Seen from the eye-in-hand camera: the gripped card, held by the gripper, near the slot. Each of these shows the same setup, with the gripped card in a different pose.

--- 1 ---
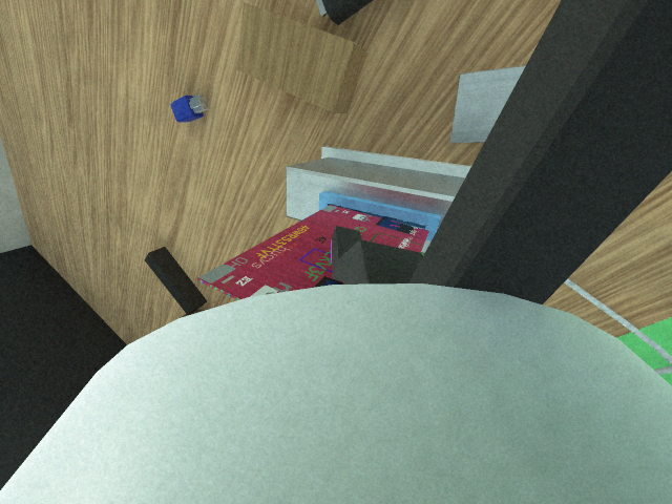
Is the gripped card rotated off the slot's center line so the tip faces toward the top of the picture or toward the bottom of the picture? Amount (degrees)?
0°

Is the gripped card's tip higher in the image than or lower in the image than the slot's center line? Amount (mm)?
0 mm

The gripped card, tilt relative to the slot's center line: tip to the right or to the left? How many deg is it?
0°

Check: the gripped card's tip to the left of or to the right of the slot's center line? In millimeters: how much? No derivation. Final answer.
Right, 3 mm

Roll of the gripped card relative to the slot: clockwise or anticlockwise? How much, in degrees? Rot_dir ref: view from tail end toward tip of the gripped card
Clockwise, 2°

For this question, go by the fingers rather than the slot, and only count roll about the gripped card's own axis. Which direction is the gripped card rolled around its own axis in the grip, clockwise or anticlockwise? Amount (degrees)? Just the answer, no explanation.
Anticlockwise, 9°

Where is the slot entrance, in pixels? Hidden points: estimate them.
(372, 215)

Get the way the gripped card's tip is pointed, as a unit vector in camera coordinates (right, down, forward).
[0.45, -0.39, 0.81]

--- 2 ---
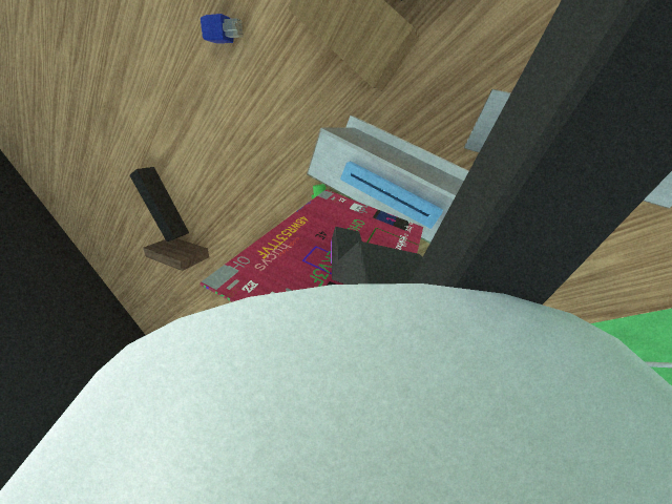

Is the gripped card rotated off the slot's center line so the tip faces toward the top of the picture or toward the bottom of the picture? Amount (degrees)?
Up, 5°

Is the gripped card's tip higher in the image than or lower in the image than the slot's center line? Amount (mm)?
0 mm

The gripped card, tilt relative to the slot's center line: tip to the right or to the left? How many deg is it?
Left, 4°

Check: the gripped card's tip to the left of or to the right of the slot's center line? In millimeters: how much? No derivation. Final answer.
0 mm

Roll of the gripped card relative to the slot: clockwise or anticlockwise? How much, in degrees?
Anticlockwise, 6°

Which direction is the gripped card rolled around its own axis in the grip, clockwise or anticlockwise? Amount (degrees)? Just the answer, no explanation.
0°

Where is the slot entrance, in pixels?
(388, 194)

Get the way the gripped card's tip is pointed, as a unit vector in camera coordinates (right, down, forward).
[0.39, -0.48, 0.79]

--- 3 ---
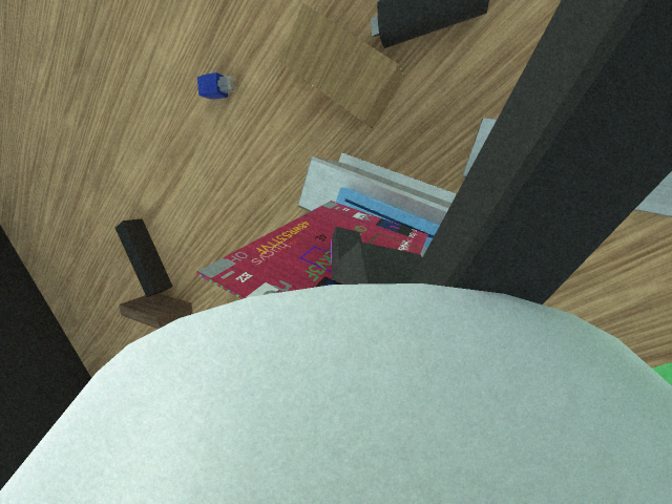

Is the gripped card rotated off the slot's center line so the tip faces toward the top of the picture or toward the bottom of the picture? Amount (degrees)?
Up, 11°

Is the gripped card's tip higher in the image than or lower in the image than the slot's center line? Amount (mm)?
Higher, 2 mm

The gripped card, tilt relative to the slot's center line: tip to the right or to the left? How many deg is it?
Right, 2°

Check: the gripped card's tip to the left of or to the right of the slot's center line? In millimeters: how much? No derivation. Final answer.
Left, 5 mm

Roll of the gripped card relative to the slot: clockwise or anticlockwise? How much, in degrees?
Anticlockwise, 4°

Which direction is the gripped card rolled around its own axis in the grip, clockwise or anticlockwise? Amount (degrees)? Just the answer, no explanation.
Anticlockwise, 4°

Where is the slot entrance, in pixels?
(388, 218)

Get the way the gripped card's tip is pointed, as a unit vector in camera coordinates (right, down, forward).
[0.45, -0.39, 0.81]

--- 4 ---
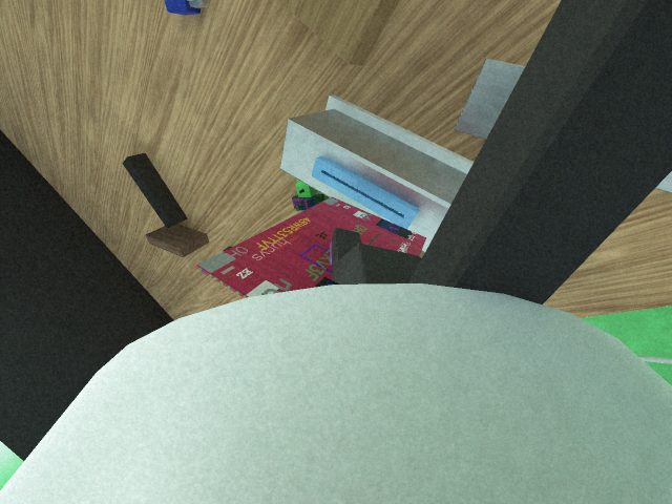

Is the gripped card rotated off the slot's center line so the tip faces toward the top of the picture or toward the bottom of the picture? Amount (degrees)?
Down, 8°

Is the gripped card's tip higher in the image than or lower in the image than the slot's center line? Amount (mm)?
Lower, 6 mm

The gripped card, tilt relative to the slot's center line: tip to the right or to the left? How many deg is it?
Left, 2°

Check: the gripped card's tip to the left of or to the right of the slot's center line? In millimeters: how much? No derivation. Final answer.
Right, 15 mm

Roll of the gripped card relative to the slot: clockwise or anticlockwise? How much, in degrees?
Anticlockwise, 7°

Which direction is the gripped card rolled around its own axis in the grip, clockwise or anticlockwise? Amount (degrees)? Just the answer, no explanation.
0°

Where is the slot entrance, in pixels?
(360, 193)

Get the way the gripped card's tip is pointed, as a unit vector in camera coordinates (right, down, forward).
[0.45, -0.39, 0.81]

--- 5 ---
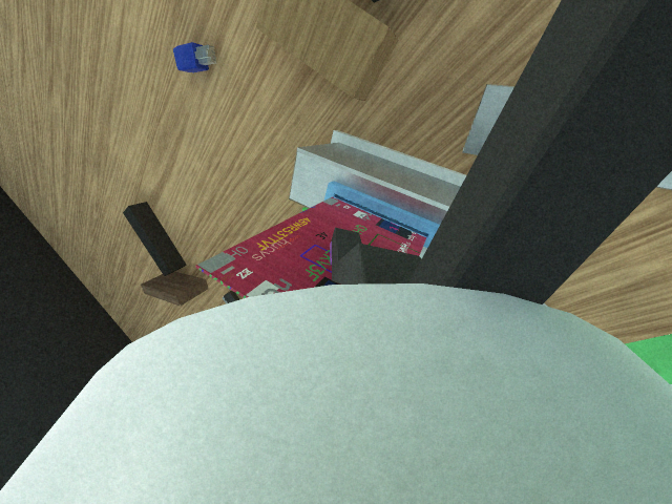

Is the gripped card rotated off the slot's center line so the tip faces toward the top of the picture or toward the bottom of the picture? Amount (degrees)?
0°

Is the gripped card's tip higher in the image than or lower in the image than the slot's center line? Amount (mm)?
0 mm

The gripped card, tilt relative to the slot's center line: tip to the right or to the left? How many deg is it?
0°

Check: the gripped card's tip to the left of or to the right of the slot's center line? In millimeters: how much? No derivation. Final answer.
0 mm

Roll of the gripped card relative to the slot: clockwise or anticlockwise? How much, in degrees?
0°

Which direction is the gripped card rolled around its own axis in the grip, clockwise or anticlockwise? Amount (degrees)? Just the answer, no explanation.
0°

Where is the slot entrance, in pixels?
(378, 214)

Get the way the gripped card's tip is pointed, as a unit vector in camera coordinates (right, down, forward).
[0.45, -0.39, 0.81]

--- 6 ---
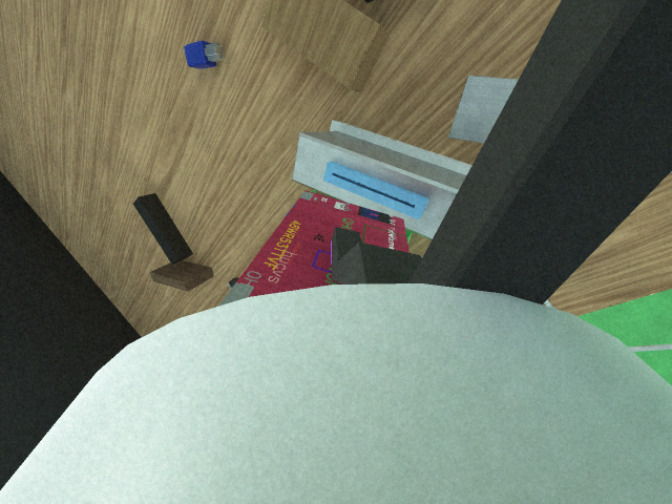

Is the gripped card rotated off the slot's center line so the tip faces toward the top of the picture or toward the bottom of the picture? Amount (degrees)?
Up, 7°

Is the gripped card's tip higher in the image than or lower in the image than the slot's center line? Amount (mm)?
Lower, 3 mm

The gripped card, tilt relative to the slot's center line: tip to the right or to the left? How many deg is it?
Left, 17°

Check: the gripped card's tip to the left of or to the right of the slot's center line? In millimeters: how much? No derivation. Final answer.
Left, 1 mm

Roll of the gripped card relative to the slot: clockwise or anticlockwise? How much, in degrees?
0°

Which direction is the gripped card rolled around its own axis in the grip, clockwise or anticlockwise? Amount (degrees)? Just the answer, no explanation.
0°

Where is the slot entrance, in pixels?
(371, 189)

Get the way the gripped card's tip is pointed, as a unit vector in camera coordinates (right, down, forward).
[0.17, -0.53, 0.83]

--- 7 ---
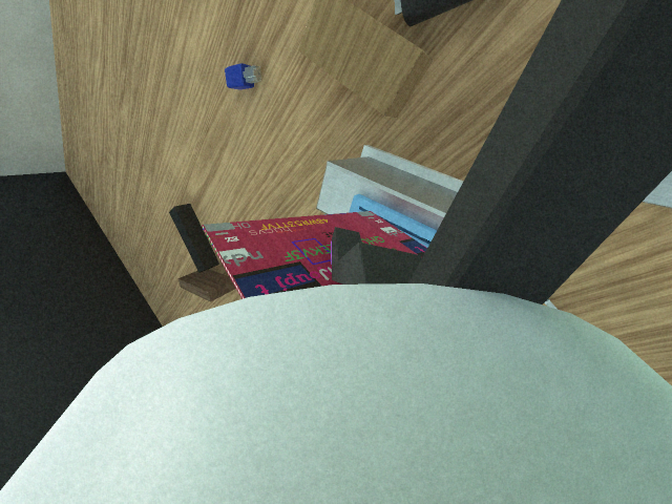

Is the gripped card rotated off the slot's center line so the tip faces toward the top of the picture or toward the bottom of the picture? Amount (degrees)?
Down, 6°

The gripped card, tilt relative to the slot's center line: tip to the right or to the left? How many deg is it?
Right, 18°

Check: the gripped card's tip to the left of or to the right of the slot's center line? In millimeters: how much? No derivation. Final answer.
Right, 8 mm

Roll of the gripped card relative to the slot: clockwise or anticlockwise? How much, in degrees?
Anticlockwise, 2°

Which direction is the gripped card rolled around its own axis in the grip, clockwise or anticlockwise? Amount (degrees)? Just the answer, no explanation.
Anticlockwise, 2°

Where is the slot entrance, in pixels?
(400, 228)

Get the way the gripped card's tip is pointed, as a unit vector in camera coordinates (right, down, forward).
[0.78, -0.14, 0.61]
